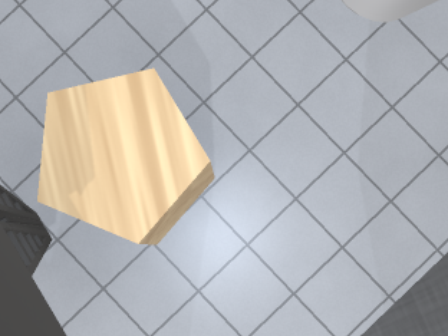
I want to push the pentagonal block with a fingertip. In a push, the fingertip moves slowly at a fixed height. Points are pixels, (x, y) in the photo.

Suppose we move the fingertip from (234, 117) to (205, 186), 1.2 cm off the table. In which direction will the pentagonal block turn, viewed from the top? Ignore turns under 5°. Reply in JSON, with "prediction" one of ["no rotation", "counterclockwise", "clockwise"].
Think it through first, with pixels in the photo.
In the photo, it goes mostly down.
The center of mass is at (130, 163). Projected to the push's height, it's at (134, 166).
The push's line passes right of the center of mass.
Pushing down, right of the center of mass, turns it clockwise.
Answer: {"prediction": "clockwise"}
